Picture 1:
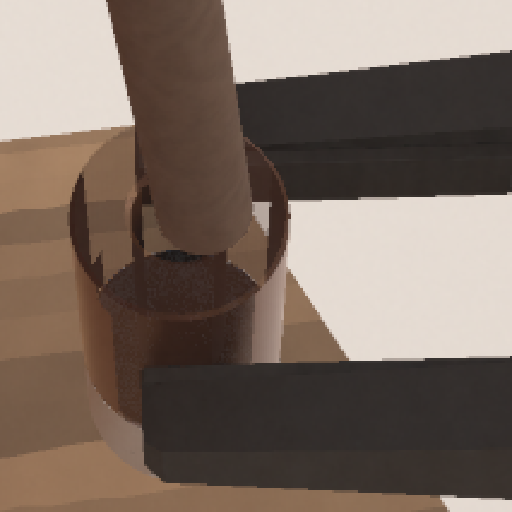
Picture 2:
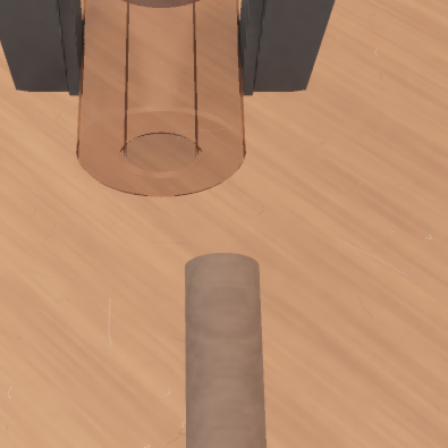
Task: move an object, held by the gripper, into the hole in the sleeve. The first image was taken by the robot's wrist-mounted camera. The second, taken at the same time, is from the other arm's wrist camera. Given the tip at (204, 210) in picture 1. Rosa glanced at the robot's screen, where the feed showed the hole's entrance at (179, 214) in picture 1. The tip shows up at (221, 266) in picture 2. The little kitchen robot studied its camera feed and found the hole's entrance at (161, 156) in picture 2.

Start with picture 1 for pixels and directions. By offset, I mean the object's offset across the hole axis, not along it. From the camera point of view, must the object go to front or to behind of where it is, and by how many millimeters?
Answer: To behind, 6 mm
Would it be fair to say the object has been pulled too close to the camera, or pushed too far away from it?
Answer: pulled
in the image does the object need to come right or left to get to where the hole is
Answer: left
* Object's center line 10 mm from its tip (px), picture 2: (224, 364)
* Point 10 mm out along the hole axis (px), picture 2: (161, 238)
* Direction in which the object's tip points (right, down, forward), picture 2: [0.00, -0.88, 0.47]
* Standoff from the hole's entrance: 14 mm
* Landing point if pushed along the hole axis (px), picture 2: (218, 147)
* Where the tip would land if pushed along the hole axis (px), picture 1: (204, 282)
